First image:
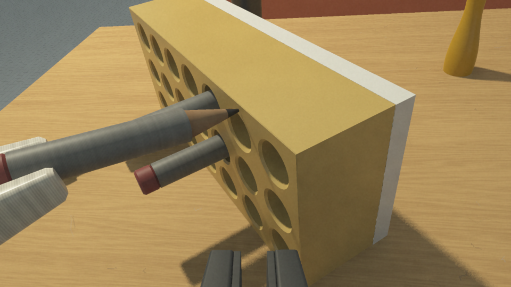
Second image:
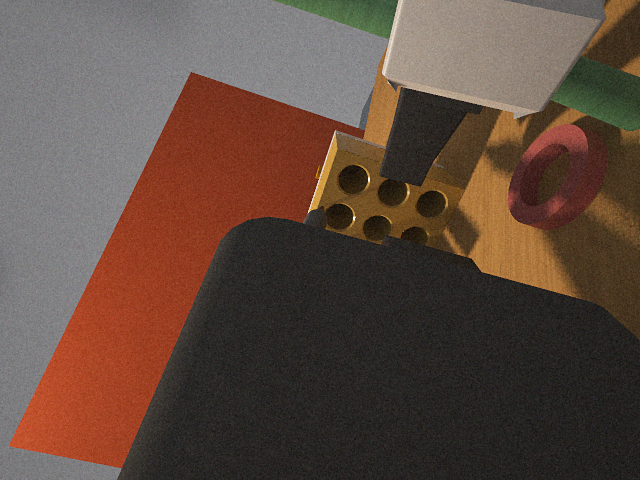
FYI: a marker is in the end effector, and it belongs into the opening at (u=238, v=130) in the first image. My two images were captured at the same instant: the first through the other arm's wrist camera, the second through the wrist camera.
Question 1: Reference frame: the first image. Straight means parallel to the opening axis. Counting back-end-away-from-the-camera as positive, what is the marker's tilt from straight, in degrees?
-5 degrees
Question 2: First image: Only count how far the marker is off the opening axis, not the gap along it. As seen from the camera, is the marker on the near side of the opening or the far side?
near
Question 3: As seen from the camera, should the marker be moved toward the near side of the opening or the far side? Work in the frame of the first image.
far
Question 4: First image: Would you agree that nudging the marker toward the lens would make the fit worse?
Yes
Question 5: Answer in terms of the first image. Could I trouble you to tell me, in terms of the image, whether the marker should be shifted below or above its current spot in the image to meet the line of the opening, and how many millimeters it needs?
Below, 7.7 mm
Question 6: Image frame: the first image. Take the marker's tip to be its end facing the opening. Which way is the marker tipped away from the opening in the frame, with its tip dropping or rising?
dropping
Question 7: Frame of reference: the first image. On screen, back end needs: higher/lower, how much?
Lower, 6°
